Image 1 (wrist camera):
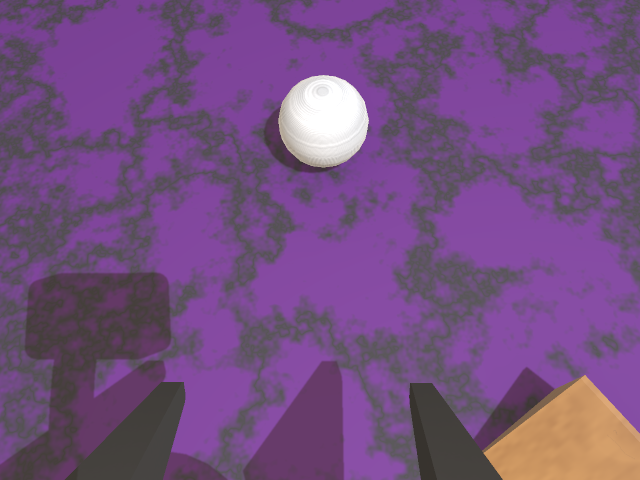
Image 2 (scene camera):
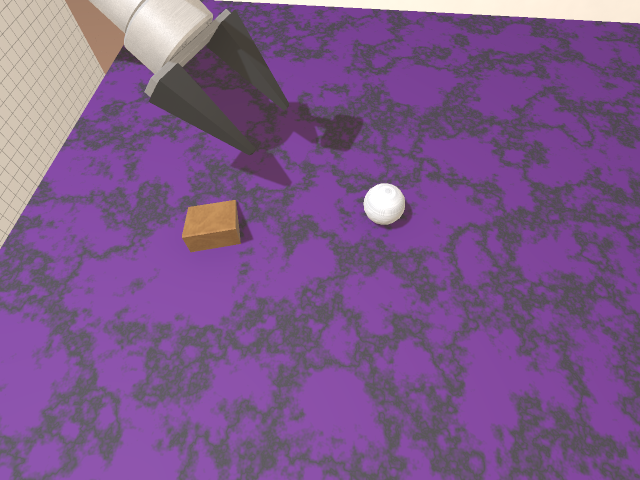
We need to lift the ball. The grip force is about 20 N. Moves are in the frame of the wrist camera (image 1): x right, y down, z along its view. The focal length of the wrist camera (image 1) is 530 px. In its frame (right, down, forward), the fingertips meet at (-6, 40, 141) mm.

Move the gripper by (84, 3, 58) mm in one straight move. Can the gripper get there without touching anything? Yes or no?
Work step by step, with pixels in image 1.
Path of the gripper's tip: (296, 389) to (526, 353)
Height above the table: 60 mm to 4 mm
After 66 mm, a finger hits the wooden wedge at (575, 383).
Answer: No
